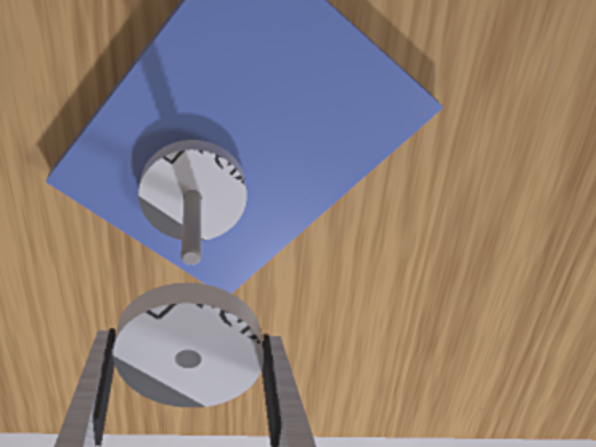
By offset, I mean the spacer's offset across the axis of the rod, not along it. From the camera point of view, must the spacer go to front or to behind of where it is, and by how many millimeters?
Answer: To front, 2.4 mm

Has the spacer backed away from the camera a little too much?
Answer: Yes
